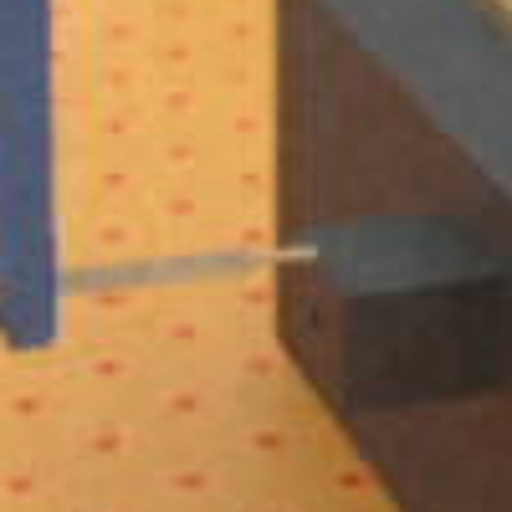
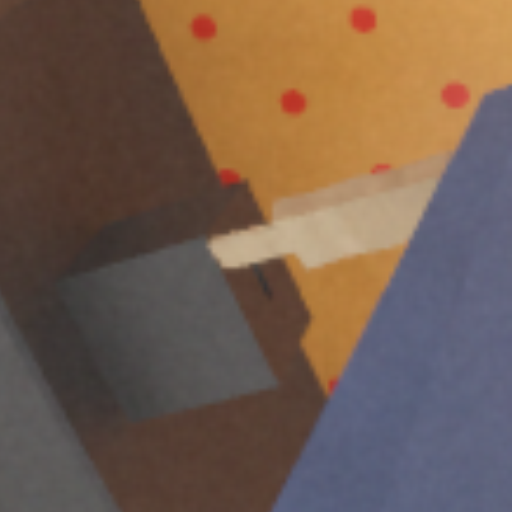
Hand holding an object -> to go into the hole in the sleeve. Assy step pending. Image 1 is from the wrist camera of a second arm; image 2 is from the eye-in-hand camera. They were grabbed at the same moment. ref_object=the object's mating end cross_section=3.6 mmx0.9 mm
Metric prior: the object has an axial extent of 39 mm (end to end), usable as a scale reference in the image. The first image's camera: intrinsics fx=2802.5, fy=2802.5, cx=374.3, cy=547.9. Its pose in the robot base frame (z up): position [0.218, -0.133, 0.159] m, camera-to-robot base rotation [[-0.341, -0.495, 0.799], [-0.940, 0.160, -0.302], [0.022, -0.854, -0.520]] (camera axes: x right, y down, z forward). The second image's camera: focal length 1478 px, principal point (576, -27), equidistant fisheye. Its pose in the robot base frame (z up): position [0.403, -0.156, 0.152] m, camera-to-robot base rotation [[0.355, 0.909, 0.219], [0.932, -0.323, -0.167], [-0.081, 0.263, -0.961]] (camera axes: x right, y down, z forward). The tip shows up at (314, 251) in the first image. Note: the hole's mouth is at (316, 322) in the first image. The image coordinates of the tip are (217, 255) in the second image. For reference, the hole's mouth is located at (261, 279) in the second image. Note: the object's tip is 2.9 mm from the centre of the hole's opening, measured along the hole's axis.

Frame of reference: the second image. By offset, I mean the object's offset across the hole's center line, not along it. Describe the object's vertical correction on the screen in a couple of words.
Move it down

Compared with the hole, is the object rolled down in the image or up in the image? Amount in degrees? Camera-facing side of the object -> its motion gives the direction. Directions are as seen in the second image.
Unclear from this view: somewhere between 3.0 deg down and 49.0 deg down. I'd look again from closer, or from another side.

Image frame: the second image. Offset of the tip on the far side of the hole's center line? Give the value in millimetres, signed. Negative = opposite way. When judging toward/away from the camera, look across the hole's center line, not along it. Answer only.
-13

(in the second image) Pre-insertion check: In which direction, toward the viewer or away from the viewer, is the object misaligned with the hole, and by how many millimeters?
Toward the viewer, 13 mm

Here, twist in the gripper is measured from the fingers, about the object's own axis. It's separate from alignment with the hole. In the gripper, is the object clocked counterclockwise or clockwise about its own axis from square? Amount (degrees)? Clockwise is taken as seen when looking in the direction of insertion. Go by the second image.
Can't tell exactly from this view: probably between 6.0 deg clockwise and 40.0 deg counterclockwise. I'd look again from closer, or from another side.

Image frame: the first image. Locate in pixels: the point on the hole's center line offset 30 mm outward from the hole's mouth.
(12, 366)

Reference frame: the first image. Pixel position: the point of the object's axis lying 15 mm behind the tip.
(155, 271)

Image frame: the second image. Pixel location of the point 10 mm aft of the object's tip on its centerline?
(326, 225)

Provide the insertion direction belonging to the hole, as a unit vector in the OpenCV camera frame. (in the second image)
[-0.93, 0.32, 0.17]

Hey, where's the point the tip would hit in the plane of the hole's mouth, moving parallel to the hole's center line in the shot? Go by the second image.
(187, 264)

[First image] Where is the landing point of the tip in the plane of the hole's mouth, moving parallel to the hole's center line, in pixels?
(344, 247)
